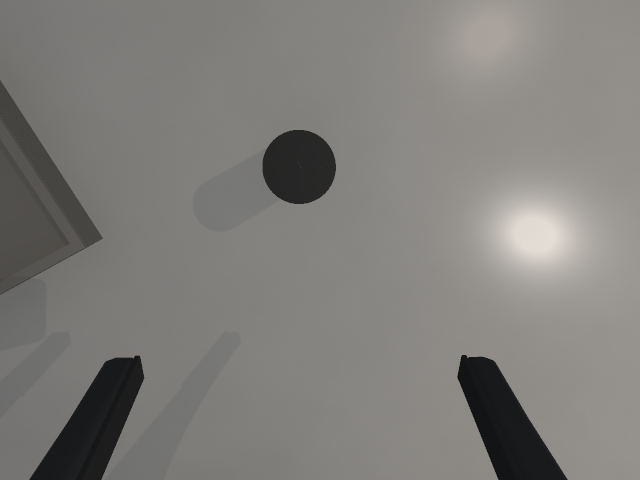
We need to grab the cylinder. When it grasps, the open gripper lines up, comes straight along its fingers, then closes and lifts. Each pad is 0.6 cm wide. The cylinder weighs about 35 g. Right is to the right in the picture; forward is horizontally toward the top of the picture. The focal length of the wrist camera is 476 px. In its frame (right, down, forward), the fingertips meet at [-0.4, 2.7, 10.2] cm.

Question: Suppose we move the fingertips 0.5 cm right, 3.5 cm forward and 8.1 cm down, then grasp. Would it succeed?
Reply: Yes
